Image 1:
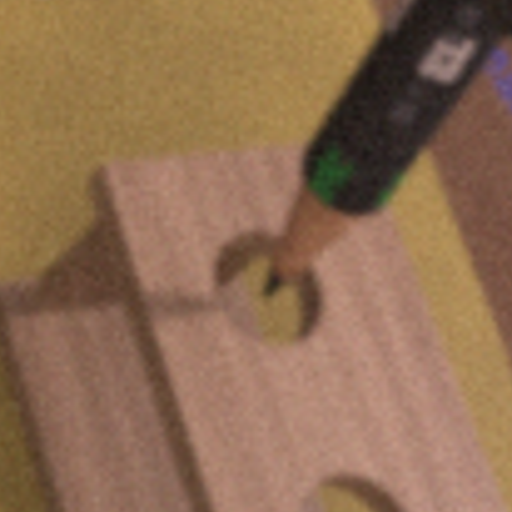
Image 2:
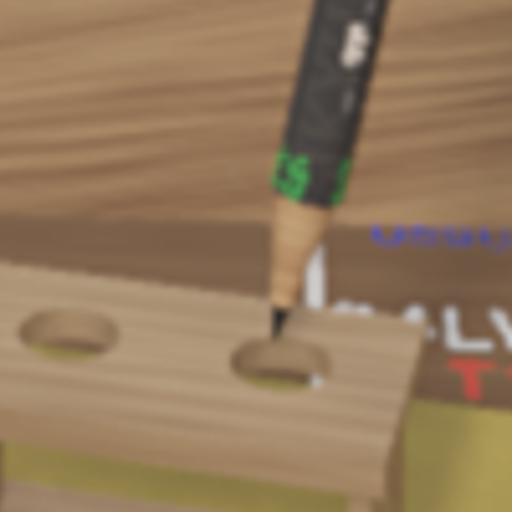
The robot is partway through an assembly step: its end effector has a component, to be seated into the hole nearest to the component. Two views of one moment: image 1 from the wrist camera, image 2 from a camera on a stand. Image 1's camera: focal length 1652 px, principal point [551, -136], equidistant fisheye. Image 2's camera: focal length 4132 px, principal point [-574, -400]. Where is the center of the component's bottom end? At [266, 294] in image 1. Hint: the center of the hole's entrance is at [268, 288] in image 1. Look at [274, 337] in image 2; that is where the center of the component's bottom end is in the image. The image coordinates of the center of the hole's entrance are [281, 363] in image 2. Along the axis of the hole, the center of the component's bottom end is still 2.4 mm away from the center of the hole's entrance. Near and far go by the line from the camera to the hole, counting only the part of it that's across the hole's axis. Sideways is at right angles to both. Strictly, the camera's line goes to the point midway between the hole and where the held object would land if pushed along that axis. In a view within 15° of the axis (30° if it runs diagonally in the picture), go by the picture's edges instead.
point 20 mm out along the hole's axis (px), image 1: [358, 215]
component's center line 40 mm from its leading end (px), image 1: [417, 69]
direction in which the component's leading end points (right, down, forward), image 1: [-0.46, 0.69, 0.56]
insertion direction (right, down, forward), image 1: [-0.58, 0.55, 0.60]
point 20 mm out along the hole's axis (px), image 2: [283, 233]
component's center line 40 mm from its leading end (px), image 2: [334, 76]
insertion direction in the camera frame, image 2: [0.07, 0.93, 0.37]
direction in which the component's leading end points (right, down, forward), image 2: [-0.12, 0.92, 0.37]
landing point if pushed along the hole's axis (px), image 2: [274, 353]
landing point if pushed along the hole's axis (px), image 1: [256, 302]
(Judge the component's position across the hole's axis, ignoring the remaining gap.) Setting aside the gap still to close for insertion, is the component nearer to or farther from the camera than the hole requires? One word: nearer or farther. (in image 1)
nearer
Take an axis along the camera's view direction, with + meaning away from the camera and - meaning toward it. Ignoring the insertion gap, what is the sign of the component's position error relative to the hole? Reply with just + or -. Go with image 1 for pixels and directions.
-
